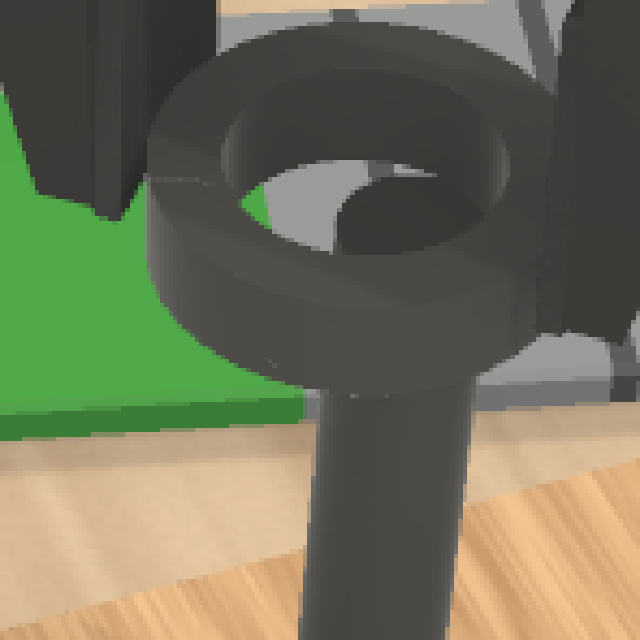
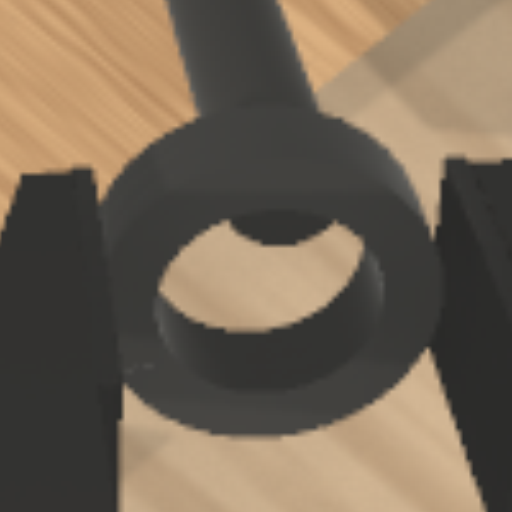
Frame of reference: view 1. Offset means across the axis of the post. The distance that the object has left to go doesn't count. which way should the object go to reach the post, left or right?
right
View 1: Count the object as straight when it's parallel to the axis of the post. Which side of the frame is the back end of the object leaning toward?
Left
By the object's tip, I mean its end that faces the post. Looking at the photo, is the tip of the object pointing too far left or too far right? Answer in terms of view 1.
It's pointing too far right.
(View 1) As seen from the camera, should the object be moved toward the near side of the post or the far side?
far
